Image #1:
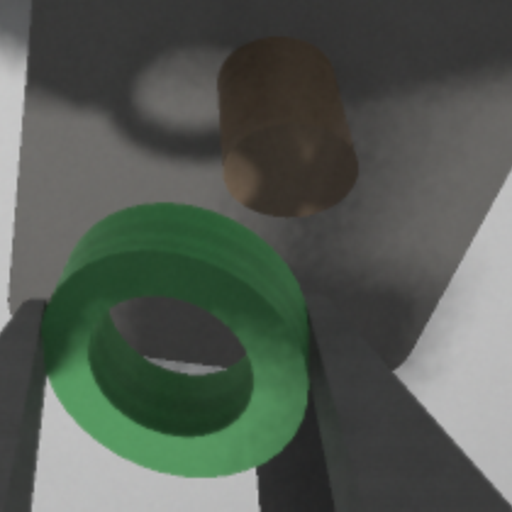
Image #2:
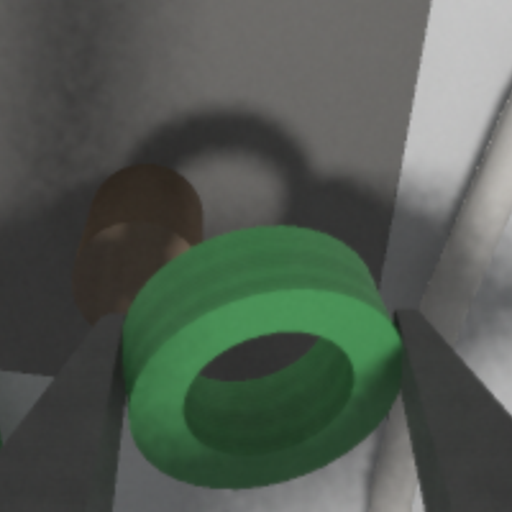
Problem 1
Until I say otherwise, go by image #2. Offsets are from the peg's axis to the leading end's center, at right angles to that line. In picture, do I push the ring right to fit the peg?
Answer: No

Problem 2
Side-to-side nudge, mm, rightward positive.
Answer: -13.4 mm

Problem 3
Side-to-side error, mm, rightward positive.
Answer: 13.4 mm

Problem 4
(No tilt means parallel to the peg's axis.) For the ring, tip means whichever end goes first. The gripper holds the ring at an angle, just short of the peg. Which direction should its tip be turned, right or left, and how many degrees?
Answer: Right, 10 degrees

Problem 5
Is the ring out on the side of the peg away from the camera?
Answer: No

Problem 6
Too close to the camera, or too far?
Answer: Too close.

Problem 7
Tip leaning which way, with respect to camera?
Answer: Toward the camera.

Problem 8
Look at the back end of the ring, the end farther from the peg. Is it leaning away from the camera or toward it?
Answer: Away
